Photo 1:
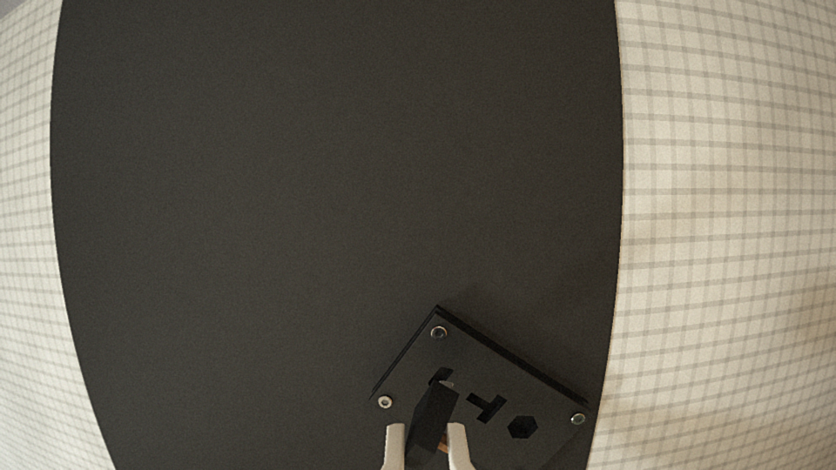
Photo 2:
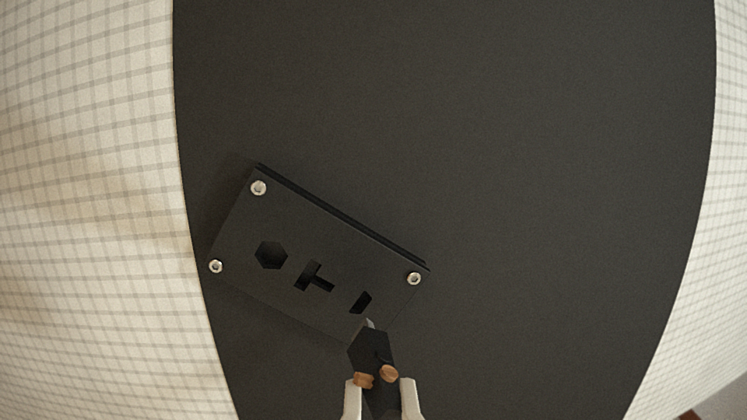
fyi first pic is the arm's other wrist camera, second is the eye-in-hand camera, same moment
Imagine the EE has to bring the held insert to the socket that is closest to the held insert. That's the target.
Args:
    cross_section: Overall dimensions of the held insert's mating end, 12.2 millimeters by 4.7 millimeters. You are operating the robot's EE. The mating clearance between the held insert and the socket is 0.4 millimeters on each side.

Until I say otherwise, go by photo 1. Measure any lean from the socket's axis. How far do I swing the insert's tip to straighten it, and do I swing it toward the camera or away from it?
5°, toward the camera

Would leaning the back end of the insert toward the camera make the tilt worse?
Yes

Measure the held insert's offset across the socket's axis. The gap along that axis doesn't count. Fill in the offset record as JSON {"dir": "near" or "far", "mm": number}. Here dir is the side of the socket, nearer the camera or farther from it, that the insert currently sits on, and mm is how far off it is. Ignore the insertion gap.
{"dir": "near", "mm": 2}

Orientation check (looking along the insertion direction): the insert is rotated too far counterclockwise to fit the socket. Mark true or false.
True

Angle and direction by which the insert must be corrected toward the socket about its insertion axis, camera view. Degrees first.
5° clockwise

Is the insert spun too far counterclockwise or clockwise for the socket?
Counterclockwise

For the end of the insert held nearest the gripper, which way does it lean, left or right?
left

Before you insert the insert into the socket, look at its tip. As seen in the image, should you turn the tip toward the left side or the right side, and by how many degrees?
The left side, 6 degrees

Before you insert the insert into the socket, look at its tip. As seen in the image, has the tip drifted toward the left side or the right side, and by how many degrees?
The right side, 6 degrees
